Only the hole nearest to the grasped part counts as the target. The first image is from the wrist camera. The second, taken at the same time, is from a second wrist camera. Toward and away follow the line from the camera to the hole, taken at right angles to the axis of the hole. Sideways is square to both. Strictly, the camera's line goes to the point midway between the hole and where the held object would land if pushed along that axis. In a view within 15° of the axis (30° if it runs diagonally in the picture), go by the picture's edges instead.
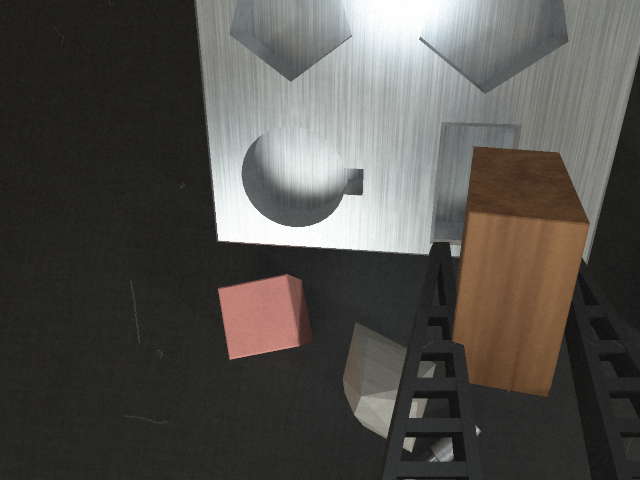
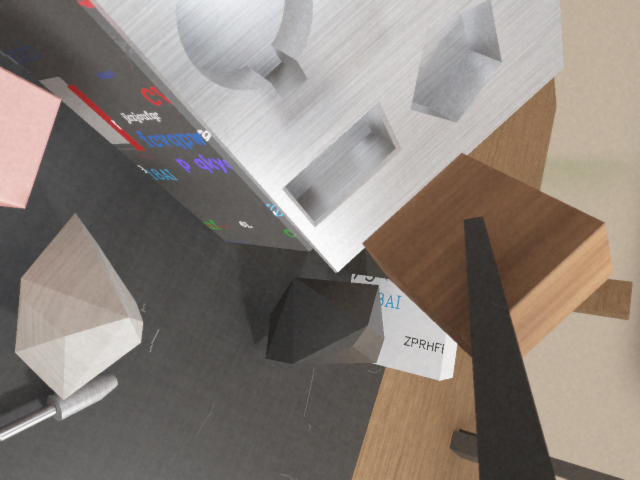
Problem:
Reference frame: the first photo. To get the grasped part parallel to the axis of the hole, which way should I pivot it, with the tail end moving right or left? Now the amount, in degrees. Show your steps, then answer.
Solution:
Leading end at (504, 219)
30 mm back along its center line: (508, 274)
If it were straight, that would be at (527, 276)
The difference has a component of 17.3 px left
At about 5.02 px/mm, that's 17.3 / 5.02 = 3.4 mm
Its tail end leans asin(3.4 / 30) = 7° that way, so its leading end points right
Answer: right, 7°

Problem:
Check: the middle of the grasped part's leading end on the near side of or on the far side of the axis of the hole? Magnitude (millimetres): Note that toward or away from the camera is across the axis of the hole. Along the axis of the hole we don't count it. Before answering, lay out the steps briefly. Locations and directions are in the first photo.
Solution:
The first photo: leading end at (504, 219), hole at (472, 187)
The second photo: leading end at (423, 218), hole at (345, 168)
Let g be the gap along the axis, d the offset away from the first photo's camera, and s the offset to the right in the first photo
s ≈ 5.0 mm
In the first photo it looks 10.4 mm out along the axis: 0.36 g + 0.93 d - 0.04 s = 10.4
In the second photo it looks 27.1 mm out along the axis: 0.7 g + 0.15 d + 0.7 s = 27.1
Solving: g = 34.1 mm, d = -1.8 mm
Answer: near side, 1.8 mm

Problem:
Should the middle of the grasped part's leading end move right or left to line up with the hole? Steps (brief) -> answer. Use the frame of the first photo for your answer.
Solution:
Leading end at (504, 219), hole at (472, 187)
Gap along the axis ≈ 34.1 mm
Pushed straight in, it lands at (486, 176)
Its miss has a component of 16.6 px right
Scale that way ≈ 3.3 px/mm
Offset = 16.6 / 3.3 = 5.0 mm
Answer: left

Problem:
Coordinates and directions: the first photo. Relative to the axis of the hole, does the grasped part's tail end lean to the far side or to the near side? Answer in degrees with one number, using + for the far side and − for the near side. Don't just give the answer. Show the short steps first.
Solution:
Leading end at (504, 219)
30 mm back along its center line: (508, 274)
If it were straight, that would be at (527, 276)
The difference has a component of 7.4 px to the near side
At about 4.15 px/mm, that's 7.4 / 4.15 = 1.8 mm
Its tail end leans asin(1.8 / 30) = 3° that way, so its leading end points to the far side
Answer: -3

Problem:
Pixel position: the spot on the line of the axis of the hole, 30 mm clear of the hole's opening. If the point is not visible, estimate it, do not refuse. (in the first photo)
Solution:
(485, 226)

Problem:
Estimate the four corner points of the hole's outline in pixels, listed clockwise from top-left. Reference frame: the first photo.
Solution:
(445, 126), (516, 128), (497, 244), (433, 240)

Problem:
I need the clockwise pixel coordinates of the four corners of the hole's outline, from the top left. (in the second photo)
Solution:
(286, 188), (377, 106), (398, 149), (315, 223)

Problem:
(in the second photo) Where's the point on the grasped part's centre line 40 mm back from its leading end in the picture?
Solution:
(533, 296)

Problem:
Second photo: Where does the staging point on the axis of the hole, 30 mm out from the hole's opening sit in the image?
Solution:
(401, 213)

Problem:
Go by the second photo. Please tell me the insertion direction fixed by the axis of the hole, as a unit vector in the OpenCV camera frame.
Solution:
[-0.51, -0.55, 0.67]

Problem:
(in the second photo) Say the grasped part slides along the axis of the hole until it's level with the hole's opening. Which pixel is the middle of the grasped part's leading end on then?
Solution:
(358, 167)

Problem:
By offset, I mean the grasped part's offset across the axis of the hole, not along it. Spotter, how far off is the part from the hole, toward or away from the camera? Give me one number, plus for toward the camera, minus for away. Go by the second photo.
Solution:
-4.6 mm

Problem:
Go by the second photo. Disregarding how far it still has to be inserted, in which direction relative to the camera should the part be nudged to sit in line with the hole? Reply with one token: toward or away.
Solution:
toward
